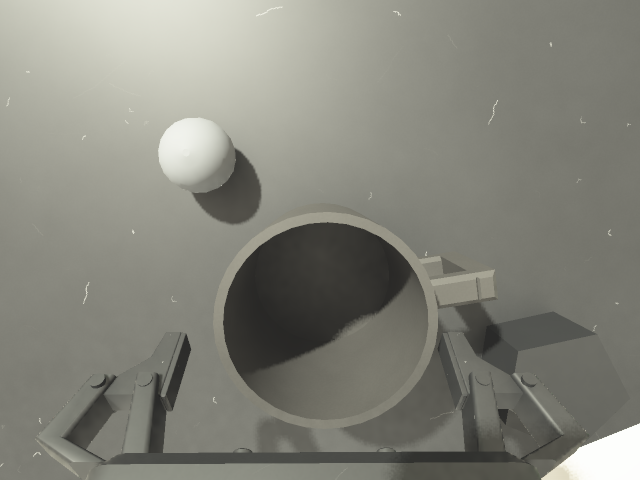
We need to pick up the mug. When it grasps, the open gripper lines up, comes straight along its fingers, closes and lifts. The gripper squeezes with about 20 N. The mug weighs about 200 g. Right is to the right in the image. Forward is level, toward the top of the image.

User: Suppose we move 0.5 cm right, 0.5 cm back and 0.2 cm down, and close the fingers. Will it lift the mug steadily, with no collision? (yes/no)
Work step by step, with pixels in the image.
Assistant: Open fingertips: [205, 350] and [451, 349]
Their height above the table: 6.8 cm
Way in: clear.
The fingers overlap it by 1.4 cm from their tips.
Width at the pads: 7.5 cm
Once gripped, the pads press on it about 20° from head-on.
Weight: about 200 g
Center of mass: [335, 288]
The pads can hold that.
Answer: yes
